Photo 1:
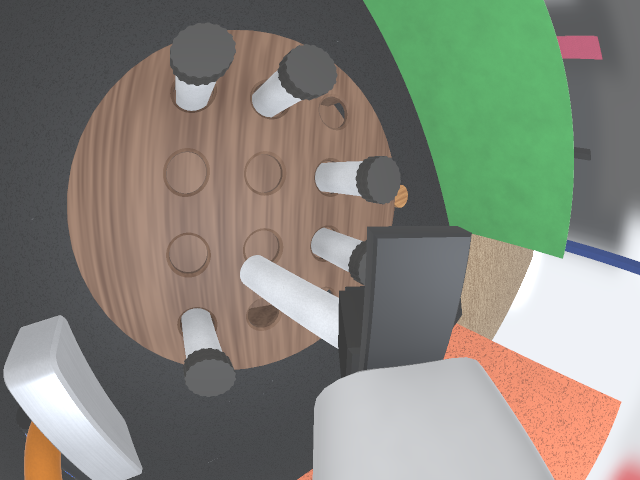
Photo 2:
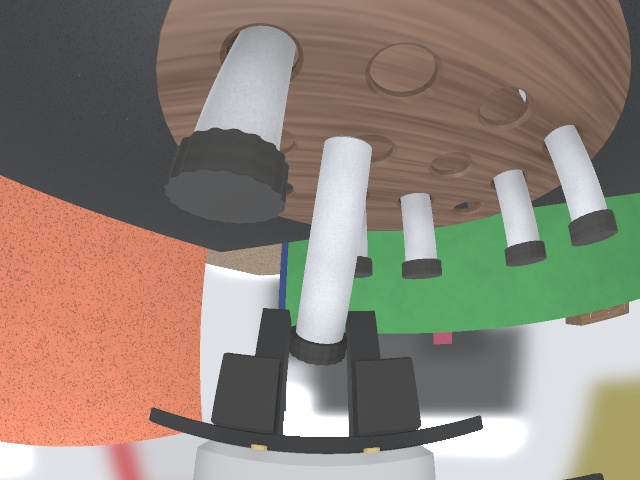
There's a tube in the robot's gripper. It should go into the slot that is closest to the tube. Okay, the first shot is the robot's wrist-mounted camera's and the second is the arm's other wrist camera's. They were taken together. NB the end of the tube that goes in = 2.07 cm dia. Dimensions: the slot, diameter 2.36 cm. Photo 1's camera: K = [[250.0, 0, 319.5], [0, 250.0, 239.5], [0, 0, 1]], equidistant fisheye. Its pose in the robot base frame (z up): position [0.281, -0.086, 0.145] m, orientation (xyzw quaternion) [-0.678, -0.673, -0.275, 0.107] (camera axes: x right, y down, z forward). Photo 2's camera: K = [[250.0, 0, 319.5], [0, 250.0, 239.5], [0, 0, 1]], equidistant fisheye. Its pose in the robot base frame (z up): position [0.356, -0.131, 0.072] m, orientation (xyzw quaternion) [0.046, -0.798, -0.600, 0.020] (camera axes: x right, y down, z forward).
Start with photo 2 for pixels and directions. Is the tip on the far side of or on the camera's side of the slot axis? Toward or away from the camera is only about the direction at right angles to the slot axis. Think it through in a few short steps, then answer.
Photo 2: tip at (348, 144), slot at (369, 152)
Photo 1: tip at (253, 270), slot at (263, 249)
Let g be the gap along the axis, d the offset away from photo 2's camera, and s the offset to the right in photo 2
s ≈ -9.3 mm
In photo 2 it looks -4.2 mm out along the axis: 0.81 g + 0.59 d + 0.03 s = -4.2
In photo 1 it looks 14.3 mm across the axis (down is positive): -0.84 d - 0.54 s = 14.3
Solving: g = 3.2 mm, d = -11.0 mm
Answer: camera's side
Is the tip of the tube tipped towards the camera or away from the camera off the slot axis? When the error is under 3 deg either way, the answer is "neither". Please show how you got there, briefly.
If it were straight, the tube would be seen about 52° from end-on
It's seen about 69° from end-on
Its back end leans 69 - 52 = 17° away from the camera, so its tip points towards the camera
Answer: towards
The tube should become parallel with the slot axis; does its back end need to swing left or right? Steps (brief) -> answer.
Tip at (348, 144)
50 mm back along its center line: (331, 259)
If it were straight, that would be at (351, 258)
The difference has a component of 22.9 px left
At about 2.58 px/mm, that's 22.9 / 2.58 = 8.9 mm
Its back end leans asin(8.9 / 50) = 10° that way, so its tip points right
Answer: right
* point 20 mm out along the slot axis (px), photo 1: (275, 258)
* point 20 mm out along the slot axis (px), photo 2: (372, 189)
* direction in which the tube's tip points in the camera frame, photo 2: [0.15, -0.99, -0.02]
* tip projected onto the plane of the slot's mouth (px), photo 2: (348, 139)
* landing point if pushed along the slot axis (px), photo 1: (251, 268)
